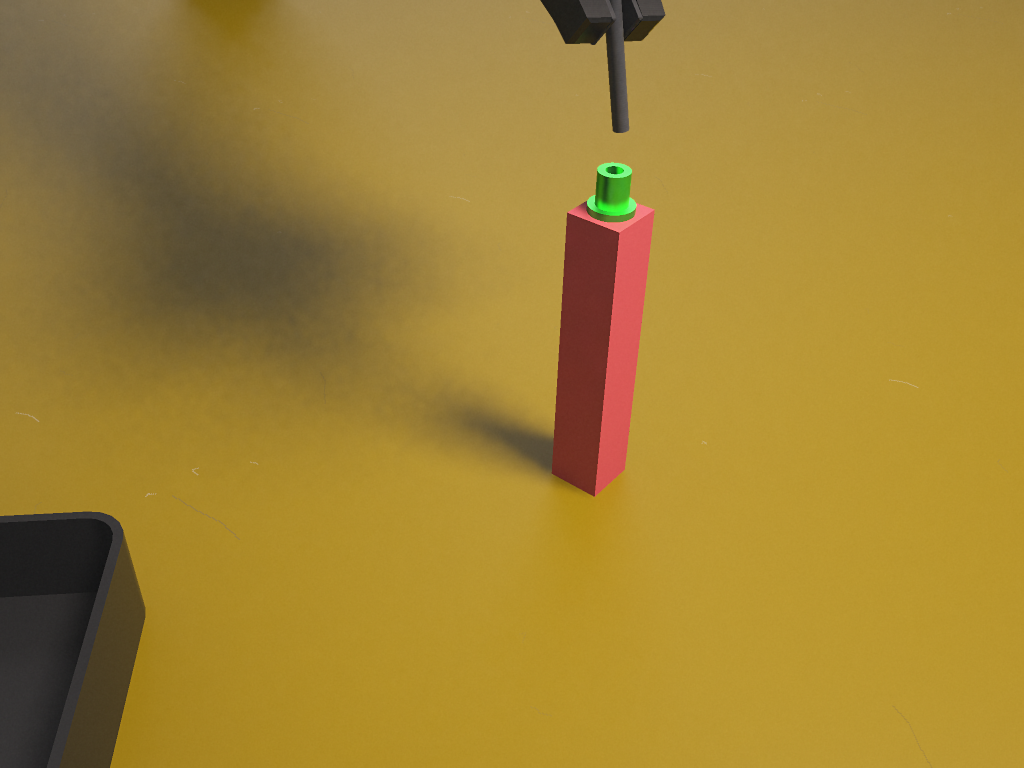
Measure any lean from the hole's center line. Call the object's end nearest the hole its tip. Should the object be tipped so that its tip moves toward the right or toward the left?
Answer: Its tip should move toward the left.
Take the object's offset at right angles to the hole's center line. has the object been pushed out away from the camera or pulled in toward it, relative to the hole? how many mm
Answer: pulled in toward the camera, 2.3 mm
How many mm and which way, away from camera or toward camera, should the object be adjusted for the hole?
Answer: 2.3 mm away from the camera.
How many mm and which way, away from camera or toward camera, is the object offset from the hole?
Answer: 2.3 mm toward the camera.
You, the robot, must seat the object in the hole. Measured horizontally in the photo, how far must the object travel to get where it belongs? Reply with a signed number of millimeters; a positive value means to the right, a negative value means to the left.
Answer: -0.7 mm
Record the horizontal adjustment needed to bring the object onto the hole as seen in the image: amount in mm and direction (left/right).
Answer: 0.7 mm left
